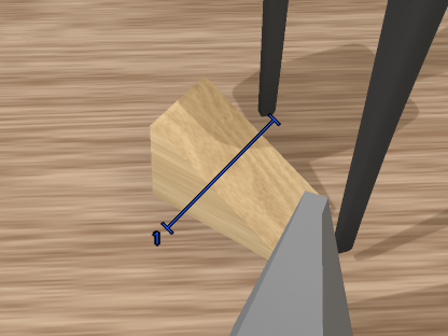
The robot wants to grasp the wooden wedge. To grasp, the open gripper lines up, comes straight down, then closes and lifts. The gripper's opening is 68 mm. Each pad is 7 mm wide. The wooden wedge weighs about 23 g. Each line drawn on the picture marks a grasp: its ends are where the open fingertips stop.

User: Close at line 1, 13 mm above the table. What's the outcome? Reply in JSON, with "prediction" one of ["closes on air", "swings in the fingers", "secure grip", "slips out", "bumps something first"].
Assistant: {"prediction": "secure grip"}
